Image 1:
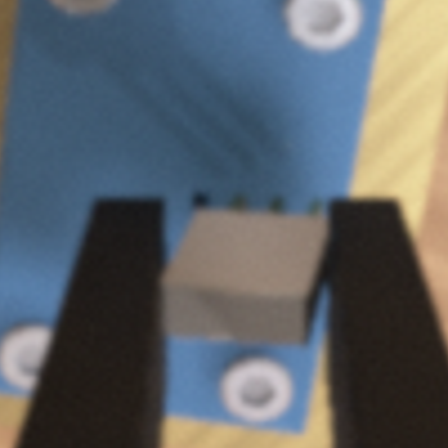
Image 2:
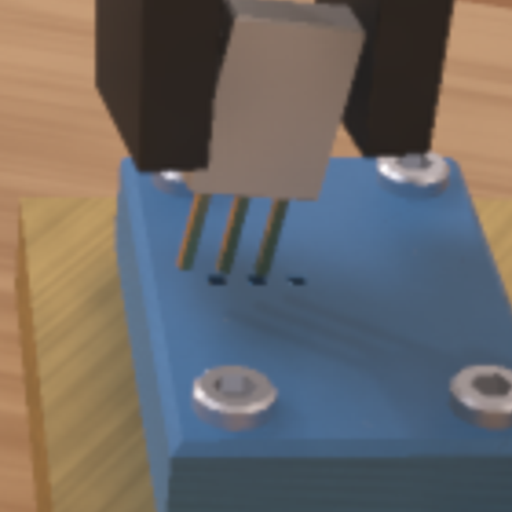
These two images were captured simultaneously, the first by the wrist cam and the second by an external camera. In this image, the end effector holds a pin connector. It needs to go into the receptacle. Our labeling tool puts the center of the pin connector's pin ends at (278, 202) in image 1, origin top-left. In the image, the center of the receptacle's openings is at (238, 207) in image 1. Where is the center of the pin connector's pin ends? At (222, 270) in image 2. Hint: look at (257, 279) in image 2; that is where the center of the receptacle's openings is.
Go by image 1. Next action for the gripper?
Tilt the pin connector's rear end 9 deg to the right, pivoting on its tip. Twist it 9 deg clockwise, as seen from its rear end. Shift the pin connector 3.7 mm to the left and 1.2 mm further from the camera. Then push it straight in.
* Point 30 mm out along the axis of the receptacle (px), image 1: (237, 358)
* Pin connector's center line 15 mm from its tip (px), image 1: (253, 266)
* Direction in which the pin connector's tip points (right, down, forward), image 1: [0.16, -0.32, 0.94]
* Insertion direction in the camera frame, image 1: [0.00, -0.34, 0.94]
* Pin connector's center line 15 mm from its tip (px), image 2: (265, 116)
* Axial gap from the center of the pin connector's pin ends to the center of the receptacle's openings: 2.0 mm
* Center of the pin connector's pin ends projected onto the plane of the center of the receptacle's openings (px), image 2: (220, 290)
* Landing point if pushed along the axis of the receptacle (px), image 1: (278, 194)
